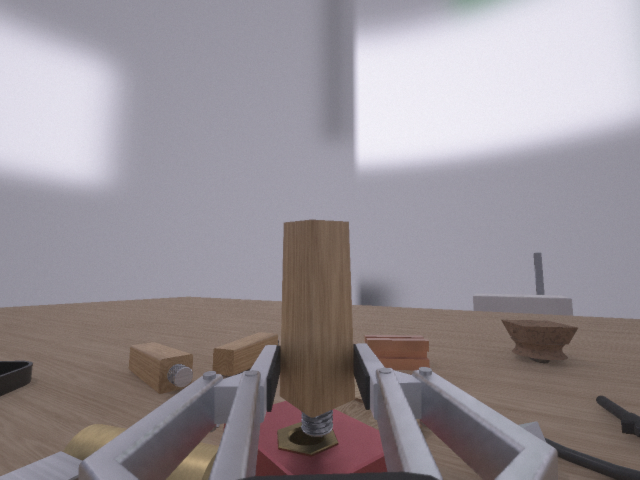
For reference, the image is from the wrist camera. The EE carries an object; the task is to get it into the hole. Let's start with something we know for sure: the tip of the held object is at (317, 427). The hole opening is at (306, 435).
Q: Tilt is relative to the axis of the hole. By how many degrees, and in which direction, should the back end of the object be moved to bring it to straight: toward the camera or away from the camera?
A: 6°, away from the camera

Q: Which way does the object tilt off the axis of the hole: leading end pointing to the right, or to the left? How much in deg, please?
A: Right, 1°

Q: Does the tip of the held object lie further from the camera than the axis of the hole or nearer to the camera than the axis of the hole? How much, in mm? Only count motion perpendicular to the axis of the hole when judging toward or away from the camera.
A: Further, 1.6 mm

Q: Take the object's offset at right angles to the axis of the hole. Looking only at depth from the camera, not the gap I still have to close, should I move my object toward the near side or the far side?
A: Toward the near side.
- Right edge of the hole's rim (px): (324, 435)
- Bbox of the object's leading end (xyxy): [302, 419, 331, 436]
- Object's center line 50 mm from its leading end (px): (316, 325)
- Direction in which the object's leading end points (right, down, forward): [0.01, 1.00, -0.01]
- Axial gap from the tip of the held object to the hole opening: 2.7 mm
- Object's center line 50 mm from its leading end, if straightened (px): (317, 323)
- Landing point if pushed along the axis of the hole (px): (317, 433)
